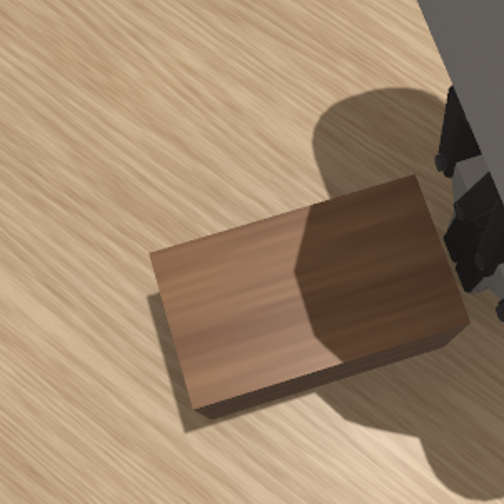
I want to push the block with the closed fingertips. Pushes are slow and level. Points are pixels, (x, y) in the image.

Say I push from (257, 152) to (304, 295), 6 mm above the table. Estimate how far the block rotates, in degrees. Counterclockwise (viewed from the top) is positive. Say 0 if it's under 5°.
0
